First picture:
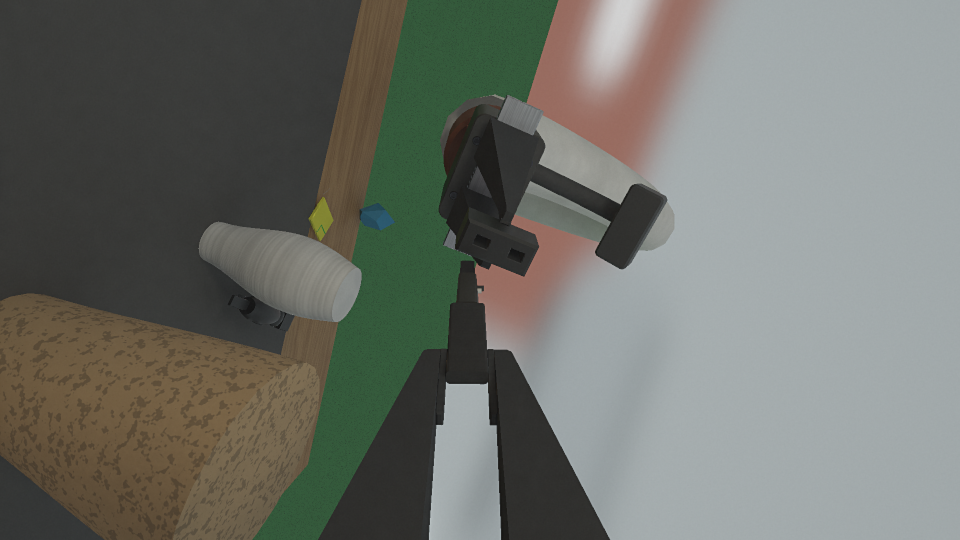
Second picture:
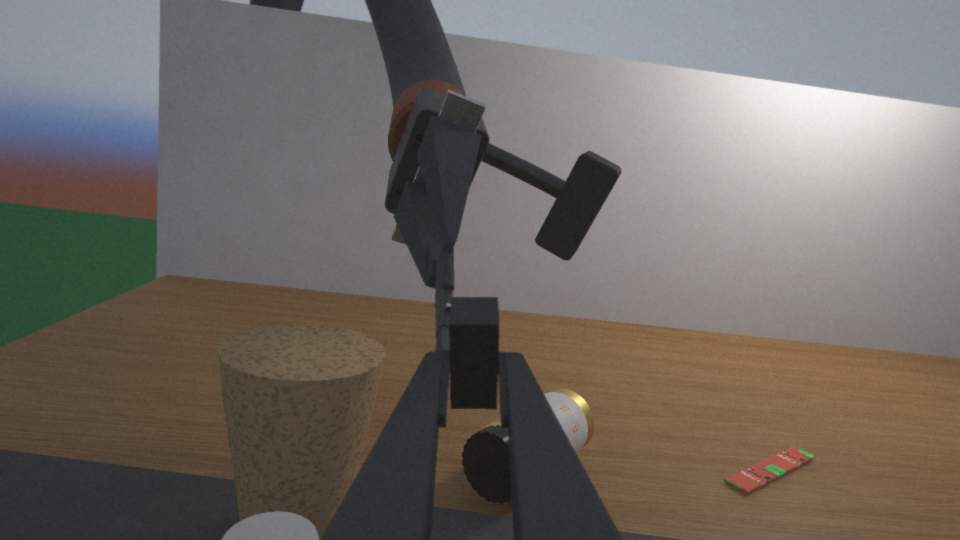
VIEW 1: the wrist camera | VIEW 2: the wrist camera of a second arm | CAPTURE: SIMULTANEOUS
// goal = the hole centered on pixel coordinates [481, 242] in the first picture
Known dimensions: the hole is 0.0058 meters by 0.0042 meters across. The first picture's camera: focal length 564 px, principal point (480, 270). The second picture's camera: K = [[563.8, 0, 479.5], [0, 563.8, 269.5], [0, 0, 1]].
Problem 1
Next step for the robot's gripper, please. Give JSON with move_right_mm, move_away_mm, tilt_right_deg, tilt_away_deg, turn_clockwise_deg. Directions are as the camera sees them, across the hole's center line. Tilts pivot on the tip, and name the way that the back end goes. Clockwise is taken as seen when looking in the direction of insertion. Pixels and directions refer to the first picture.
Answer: {"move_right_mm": 5.4, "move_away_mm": -8.4, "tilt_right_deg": -1, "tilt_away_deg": -3, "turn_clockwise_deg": 22}
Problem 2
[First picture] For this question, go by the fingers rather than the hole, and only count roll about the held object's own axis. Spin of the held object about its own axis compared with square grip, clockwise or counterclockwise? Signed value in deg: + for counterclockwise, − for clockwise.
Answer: 0
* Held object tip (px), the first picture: (467, 263)
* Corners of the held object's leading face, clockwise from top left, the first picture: (462, 260), (472, 260), (472, 267), (462, 267)
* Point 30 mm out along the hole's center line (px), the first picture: (482, 272)
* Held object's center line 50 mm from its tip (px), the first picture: (467, 332)
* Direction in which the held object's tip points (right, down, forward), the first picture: [-0.02, -0.42, 0.91]
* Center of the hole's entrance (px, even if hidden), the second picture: (474, 353)
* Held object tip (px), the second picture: (443, 355)
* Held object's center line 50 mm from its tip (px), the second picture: (444, 276)
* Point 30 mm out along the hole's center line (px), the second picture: (475, 304)
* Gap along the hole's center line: 1.3 mm
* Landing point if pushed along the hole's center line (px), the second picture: (443, 358)
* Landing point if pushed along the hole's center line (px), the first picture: (467, 262)
